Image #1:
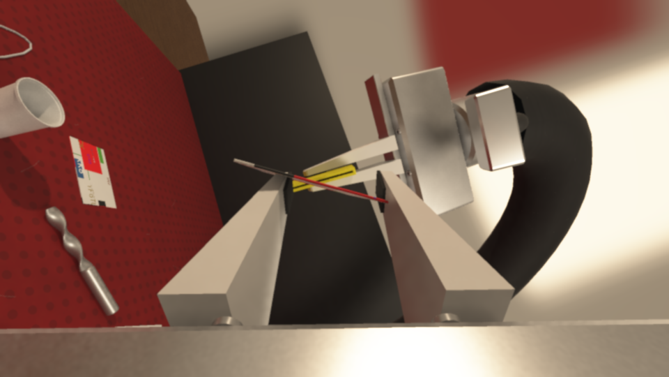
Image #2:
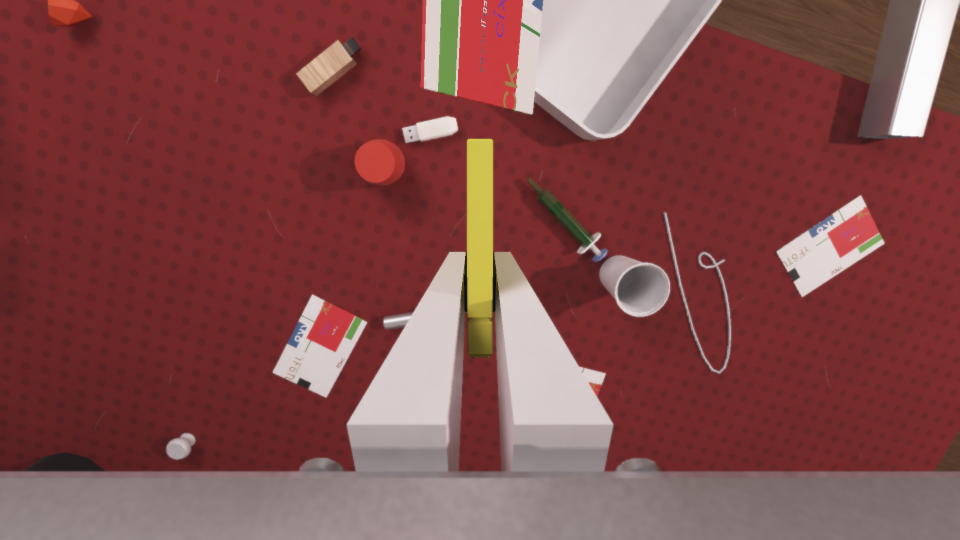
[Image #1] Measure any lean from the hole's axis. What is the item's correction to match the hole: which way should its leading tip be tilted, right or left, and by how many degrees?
Right, 7.5 degrees
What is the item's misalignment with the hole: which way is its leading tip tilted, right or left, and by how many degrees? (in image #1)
Left, 7.5 degrees
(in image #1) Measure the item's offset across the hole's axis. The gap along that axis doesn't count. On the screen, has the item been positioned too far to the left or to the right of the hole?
It has been positioned too far to the left.
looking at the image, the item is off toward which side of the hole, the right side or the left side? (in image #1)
the left side
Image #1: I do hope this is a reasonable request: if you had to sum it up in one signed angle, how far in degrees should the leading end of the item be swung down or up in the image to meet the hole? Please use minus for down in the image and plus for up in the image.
+6.0°
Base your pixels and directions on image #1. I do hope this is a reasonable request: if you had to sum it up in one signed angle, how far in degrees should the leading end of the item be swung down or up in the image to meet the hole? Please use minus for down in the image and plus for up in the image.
+6.0°
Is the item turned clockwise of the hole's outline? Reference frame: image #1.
Yes.
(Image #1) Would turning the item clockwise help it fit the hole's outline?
No.
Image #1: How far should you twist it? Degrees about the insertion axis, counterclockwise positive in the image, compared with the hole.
+31.4
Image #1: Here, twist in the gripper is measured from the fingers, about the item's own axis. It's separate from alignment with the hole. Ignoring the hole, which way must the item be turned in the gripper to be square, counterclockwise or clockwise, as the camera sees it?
It must be turned counterclockwise in the gripper.
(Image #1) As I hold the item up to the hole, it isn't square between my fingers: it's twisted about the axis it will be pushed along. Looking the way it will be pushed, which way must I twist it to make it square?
Counterclockwise
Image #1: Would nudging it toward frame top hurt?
Yes
